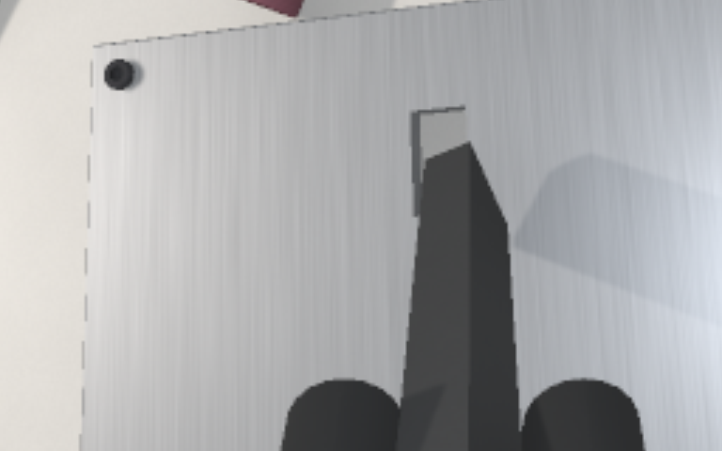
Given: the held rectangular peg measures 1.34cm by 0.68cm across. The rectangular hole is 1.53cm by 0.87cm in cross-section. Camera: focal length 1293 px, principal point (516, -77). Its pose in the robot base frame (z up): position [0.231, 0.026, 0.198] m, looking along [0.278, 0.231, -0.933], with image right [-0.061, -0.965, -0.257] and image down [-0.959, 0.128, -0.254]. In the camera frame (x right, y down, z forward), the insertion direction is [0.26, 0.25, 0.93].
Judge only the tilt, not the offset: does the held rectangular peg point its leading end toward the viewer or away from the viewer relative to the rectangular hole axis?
away

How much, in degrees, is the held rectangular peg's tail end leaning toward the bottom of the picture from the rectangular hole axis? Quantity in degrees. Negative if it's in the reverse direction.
22

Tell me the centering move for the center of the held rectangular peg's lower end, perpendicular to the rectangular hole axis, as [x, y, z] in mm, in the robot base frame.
[5.2, 5.9, 0.0]

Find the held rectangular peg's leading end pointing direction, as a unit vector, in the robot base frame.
[0.46, 0.23, -0.86]

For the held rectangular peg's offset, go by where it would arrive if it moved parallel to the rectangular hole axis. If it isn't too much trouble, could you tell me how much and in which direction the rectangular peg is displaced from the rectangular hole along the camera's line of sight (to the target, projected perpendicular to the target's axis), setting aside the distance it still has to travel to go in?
7.2 mm toward the camera

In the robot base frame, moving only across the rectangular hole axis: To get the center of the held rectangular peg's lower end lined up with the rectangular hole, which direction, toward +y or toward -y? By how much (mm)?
+y, 5.9 mm

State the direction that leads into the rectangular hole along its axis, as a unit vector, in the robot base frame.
[0.00, 0.00, -1.00]

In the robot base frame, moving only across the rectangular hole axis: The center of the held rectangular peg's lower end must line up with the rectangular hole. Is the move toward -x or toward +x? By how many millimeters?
+x, 5.2 mm

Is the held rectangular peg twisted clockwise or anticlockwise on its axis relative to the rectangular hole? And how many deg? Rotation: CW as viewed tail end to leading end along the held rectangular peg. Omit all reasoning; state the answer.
anticlockwise, 16°
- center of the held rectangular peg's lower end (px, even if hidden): (466, 190)
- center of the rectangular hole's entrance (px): (439, 160)
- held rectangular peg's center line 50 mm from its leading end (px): (464, 386)
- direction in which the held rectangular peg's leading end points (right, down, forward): [-0.03, -0.19, 0.98]
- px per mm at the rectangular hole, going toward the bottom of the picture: 7.0
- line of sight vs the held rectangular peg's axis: 23°
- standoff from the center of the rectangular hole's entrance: 6.9 mm
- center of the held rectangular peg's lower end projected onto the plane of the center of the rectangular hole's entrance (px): (480, 193)
